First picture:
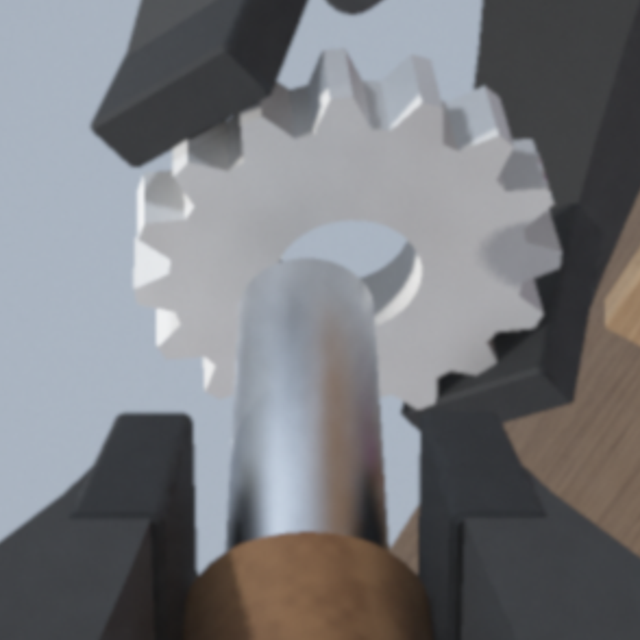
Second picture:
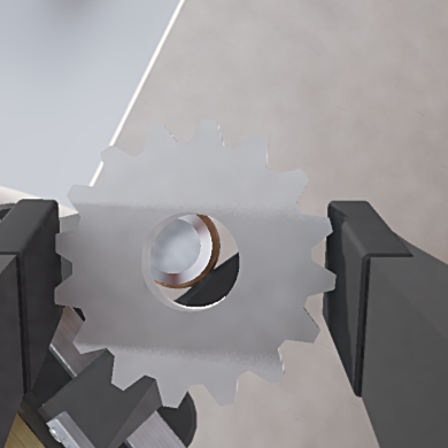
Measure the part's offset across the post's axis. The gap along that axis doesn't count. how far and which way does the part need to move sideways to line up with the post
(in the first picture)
4 mm left
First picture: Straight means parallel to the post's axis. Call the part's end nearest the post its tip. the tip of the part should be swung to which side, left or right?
left
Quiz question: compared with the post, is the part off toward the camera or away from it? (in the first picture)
Away from it
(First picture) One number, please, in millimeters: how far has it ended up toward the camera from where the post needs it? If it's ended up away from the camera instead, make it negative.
-2 mm
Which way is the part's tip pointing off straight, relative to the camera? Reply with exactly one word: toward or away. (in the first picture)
away
